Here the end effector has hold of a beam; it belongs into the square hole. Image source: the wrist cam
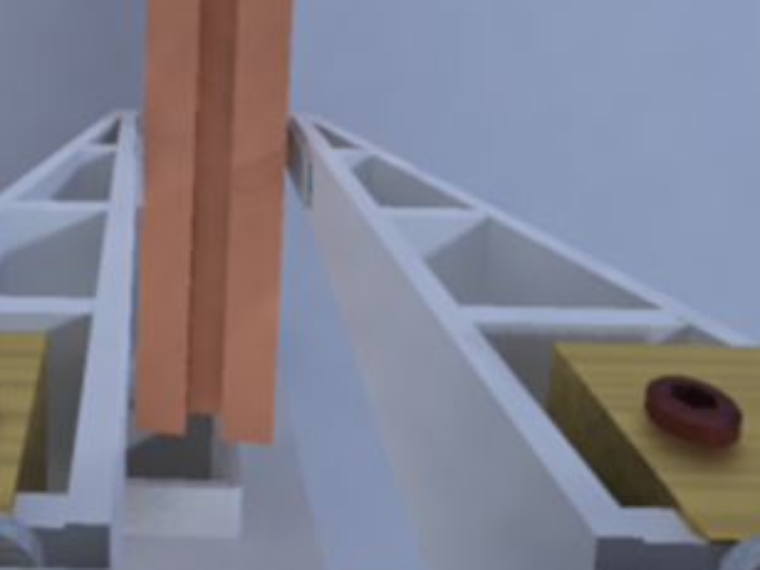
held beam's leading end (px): [206, 396]
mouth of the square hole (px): [155, 429]
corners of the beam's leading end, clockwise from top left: [150, 354], [270, 367], [272, 445], [134, 429]
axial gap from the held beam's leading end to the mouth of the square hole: 0.0094 m
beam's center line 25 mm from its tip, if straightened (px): [211, 243]
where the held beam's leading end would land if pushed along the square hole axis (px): [205, 452]
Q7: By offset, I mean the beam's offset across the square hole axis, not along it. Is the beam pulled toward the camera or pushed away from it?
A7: pulled
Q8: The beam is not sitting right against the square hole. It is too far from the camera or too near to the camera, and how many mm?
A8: Too near to the camera, by 4.8 mm.
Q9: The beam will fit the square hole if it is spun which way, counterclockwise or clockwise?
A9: counterclockwise
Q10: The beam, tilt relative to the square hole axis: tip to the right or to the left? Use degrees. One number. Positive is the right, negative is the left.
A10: 0
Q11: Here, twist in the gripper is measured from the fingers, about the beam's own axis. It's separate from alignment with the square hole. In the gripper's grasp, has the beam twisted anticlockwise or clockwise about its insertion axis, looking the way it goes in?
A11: Clockwise
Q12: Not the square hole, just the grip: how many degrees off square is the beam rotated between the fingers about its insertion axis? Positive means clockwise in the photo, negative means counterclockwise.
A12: 7°
